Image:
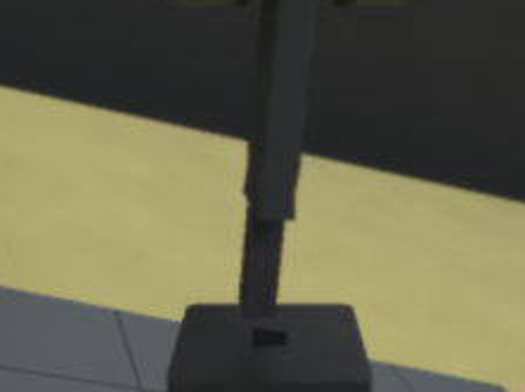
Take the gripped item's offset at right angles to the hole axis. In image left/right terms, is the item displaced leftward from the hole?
Yes
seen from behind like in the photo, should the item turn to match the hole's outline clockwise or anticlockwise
clockwise
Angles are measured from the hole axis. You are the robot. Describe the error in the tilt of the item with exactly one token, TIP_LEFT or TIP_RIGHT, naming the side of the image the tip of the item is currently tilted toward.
TIP_LEFT
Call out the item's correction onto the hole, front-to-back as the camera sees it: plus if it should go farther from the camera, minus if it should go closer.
+1.5 mm
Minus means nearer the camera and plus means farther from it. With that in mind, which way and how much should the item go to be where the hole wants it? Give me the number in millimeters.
+1.5 mm
